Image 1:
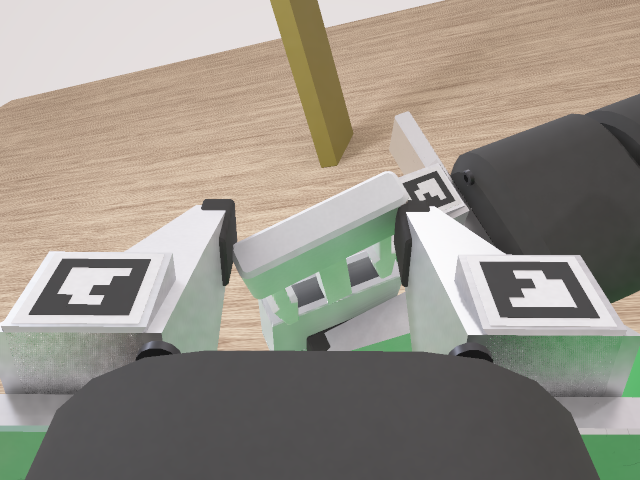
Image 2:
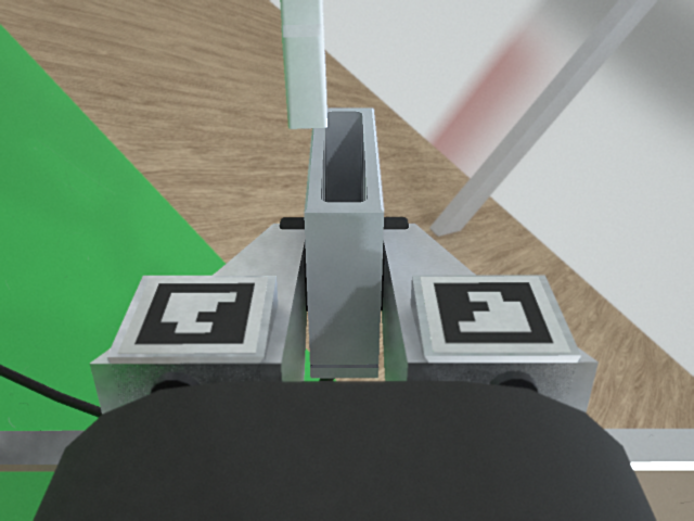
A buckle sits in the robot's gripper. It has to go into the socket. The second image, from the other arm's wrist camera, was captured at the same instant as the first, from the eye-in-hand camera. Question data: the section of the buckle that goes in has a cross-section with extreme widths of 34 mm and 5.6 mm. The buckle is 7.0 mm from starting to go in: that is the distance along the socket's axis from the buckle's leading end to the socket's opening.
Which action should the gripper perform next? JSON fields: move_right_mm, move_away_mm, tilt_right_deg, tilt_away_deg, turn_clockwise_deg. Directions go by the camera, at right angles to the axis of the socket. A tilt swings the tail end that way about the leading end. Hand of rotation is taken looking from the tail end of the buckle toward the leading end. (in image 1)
{"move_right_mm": -1.5, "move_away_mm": 5.6, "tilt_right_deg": 7, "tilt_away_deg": 6, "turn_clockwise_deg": 2}
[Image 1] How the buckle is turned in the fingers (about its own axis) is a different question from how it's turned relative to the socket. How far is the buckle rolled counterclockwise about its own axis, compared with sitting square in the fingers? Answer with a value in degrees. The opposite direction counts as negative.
26
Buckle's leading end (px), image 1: (336, 290)
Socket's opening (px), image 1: (331, 282)
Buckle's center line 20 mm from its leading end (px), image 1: (329, 262)
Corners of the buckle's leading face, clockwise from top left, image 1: (279, 307), (382, 256), (392, 273), (287, 326)
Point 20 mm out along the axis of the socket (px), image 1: (335, 248)
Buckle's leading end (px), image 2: (309, 106)
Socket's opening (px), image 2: (343, 151)
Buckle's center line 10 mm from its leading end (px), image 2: (306, 41)
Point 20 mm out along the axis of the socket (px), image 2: (343, 27)
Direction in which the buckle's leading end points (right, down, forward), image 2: [0.03, 0.91, 0.40]
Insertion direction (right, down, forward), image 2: [0.00, 0.84, 0.55]
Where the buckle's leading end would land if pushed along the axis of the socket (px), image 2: (310, 147)
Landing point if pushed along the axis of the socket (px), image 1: (334, 301)
